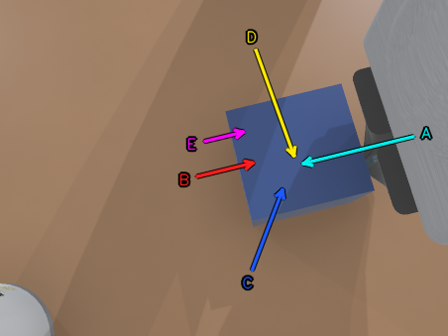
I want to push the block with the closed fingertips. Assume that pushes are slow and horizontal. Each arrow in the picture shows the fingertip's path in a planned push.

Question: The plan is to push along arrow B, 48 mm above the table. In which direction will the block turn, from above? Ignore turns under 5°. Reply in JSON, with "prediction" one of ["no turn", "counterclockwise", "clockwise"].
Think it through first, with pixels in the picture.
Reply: The push goes from (197, 176) to (253, 162).
In the picture, it goes mostly right.
The center of mass is at (293, 160). Projected to the push's height, it's at (297, 152).
The push's line passes through the center of mass.
Pushing right, through the center of mass, slides it with almost no turn.
Answer: {"prediction": "no turn"}
